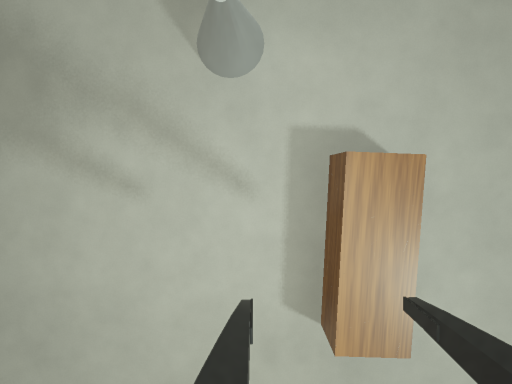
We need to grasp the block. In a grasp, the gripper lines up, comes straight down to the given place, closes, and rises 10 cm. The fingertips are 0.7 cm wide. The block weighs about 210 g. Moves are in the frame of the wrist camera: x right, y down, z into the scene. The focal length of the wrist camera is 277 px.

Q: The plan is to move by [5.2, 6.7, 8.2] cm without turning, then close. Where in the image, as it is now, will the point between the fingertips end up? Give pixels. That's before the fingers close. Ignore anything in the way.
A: [365, 345]

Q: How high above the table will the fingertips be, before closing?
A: 2.1 cm

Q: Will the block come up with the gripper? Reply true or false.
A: false

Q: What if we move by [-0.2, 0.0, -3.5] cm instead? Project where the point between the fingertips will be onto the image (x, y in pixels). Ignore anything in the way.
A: [347, 340]

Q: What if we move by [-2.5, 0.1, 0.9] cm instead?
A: [278, 299]
